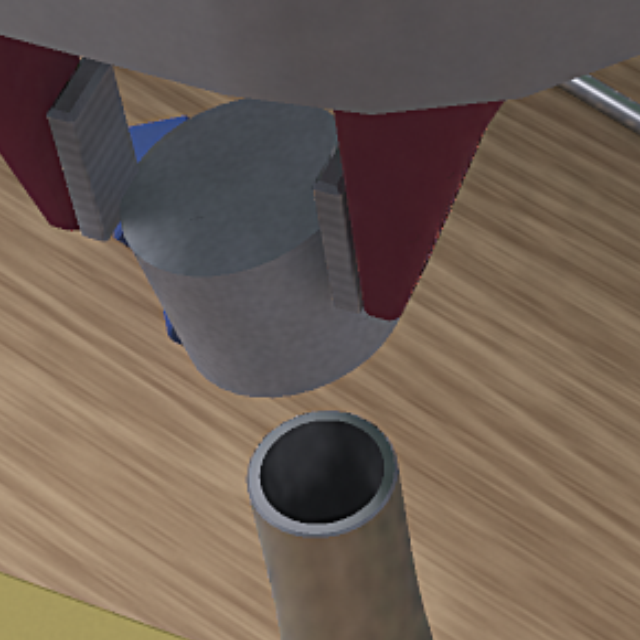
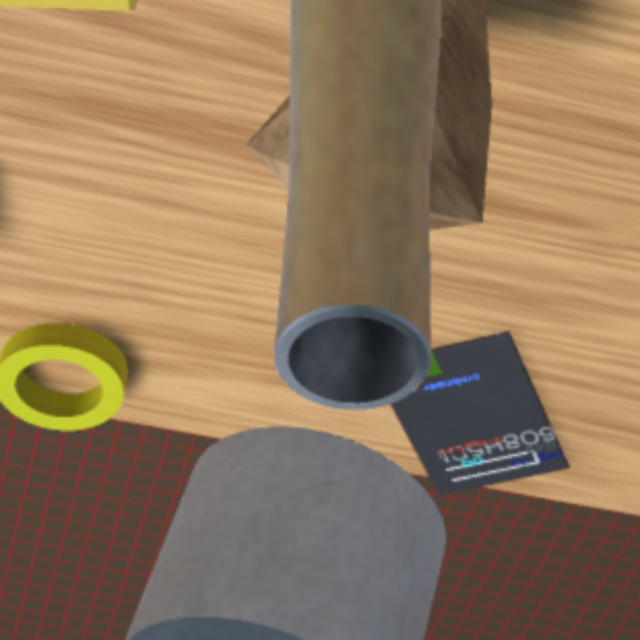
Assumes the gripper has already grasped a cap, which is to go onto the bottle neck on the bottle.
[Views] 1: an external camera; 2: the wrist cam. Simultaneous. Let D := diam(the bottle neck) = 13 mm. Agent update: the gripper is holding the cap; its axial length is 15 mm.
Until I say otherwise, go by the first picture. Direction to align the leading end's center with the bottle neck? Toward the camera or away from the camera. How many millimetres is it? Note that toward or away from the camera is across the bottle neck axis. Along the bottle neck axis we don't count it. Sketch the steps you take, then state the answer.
The first picture: leading end at (297, 308), bottle neck at (322, 471)
The second picture: leading end at (318, 511), bottle neck at (352, 360)
Let g be the gap along the axis, d the offset away from the first picture's camera, and s the offset to the right in the first picture
s ≈ 0.6 mm
In the first picture it looks 13.4 mm out along the axis: 0.55 g + 0.83 d = 13.4
In the second picture it looks 10.7 mm out along the axis: 0.75 g - 0.53 d - 0.38 s = 10.7
Solving: g = 17.7 mm, d = 4.4 mm
=> Toward, 4.4 mm

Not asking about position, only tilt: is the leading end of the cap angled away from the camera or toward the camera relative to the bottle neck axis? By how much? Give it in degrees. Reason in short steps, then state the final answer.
If it were straight, the cap would be seen about 37° from end-on
It's seen about 45° from end-on
Its tail end leans 45 - 37 = 8° away from the camera, so its leading end points toward the camera
=> Toward, 8°

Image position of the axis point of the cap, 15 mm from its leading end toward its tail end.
(237, 185)

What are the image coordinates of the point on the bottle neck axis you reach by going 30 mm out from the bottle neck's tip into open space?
(279, 259)

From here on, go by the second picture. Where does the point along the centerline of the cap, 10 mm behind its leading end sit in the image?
(279, 634)

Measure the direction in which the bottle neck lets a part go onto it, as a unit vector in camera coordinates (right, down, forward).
[0.00, -0.61, 0.79]

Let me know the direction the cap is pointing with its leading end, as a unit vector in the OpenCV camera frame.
[0.21, -0.59, 0.78]

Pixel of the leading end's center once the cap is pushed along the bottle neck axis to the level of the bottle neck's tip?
(328, 327)

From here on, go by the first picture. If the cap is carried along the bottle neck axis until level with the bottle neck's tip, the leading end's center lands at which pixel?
(320, 428)

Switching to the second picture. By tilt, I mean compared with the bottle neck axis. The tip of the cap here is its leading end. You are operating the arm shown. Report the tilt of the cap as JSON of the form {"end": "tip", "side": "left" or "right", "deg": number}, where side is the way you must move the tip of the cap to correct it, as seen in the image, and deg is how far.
{"end": "tip", "side": "left", "deg": 12}
